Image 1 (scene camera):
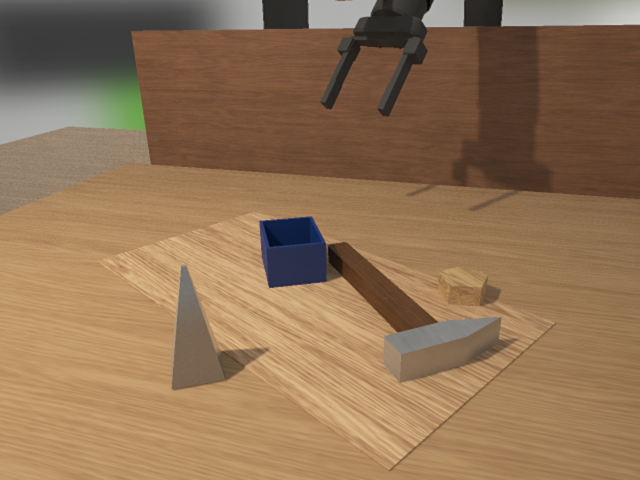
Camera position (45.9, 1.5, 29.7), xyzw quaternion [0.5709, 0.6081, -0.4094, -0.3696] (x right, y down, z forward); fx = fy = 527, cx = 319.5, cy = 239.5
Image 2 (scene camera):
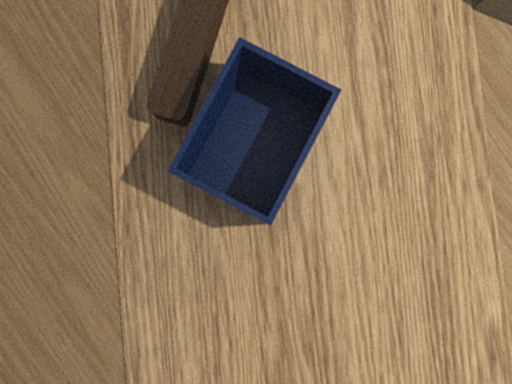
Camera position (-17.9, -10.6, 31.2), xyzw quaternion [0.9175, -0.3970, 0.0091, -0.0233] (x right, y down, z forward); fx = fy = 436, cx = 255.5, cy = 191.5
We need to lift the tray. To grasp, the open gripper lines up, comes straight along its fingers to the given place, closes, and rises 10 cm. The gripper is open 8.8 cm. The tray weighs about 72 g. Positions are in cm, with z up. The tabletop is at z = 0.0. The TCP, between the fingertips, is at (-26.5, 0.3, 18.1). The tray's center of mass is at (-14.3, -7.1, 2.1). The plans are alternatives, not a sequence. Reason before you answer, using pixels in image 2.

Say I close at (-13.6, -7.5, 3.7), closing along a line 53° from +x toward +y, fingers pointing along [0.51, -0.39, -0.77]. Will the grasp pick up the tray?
Open fingertips: (255, 63) and (277, 198)
Their height above the table: 3.7 cm
Way in: a finger hits the tray at (240, 206).
Answer: No

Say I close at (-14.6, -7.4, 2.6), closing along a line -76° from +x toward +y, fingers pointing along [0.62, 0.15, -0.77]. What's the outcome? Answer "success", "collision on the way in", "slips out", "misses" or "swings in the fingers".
Open fingertips: (198, 111) and (314, 176)
Their height above the table: 2.6 cm
Way in: a finger hits the hammer at (182, 118).
Answer: collision on the way in

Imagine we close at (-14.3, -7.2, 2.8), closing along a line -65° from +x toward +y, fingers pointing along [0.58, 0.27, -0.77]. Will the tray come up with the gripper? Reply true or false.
Open fingertips: (193, 117) and (320, 159)
Their height above the table: 2.8 cm
Way in: clear.
The fingers overlap it by 3.8 cm from their tips.
Width at the pads: 7.5 cm
Once gripped, the pads press on it about 5° from head-on.
Weight: about 72 g
Center of mass: (255, 139)
The pads can hold that.
Answer: true

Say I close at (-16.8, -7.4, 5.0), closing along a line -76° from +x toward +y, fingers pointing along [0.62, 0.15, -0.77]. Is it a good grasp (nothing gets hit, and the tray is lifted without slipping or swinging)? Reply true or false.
Open fingertips: (167, 127) and (293, 198)
Their height above the table: 5.0 cm
Way in: clear.
The fingers overlap it by 1.0 cm from their tips.
Width at the pads: 7.0 cm
Once gripped, the pads press on it head-on.
Weight: about 72 g
Center of mass: (255, 139)
The pads can hold that.
Answer: true

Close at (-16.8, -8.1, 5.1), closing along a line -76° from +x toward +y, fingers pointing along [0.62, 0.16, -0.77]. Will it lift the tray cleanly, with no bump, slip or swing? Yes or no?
Open fingertips: (175, 136) and (302, 207)
Their height above the table: 5.1 cm
Way in: clear.
The fingers overlap it by 0.8 cm from their tips.
Width at the pads: 7.0 cm
Once gripped, the pads press on it head-on.
Weight: about 72 g
Center of mass: (255, 139)
The pads can hold that.
Answer: Yes

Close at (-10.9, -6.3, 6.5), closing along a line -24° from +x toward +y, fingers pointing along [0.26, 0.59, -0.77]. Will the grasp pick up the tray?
Open fingertips: (215, 104) and (355, 45)
Their height above the table: 6.5 cm
Way in: clear.
Between the pads: nothing. They close 1.0 cm short of it.
Answer: No.
